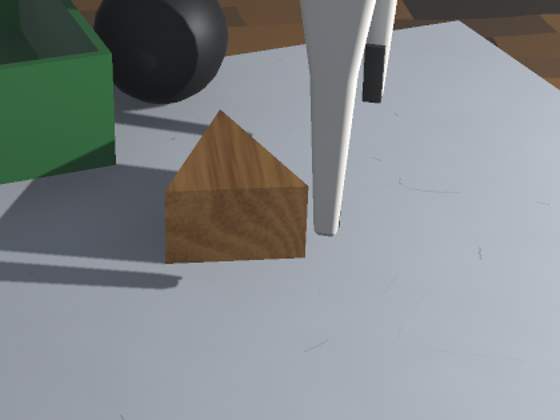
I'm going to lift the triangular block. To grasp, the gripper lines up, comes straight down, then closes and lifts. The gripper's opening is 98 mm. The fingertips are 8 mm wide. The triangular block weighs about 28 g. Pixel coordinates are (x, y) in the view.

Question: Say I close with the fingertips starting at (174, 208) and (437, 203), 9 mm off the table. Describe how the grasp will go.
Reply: It's held firmly, and lifts cleanly.
